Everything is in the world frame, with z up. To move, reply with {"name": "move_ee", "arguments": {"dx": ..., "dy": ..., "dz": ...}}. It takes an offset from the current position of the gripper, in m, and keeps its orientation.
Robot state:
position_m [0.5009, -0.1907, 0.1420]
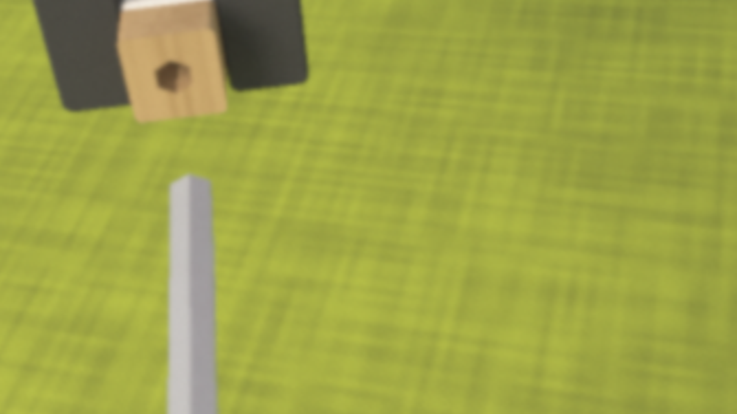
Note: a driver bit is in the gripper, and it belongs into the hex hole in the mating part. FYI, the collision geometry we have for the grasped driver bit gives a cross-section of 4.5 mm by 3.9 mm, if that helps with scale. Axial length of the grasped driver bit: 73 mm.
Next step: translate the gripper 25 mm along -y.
{"name": "move_ee", "arguments": {"dx": 0.0000, "dy": -0.0250, "dz": 0.0000}}
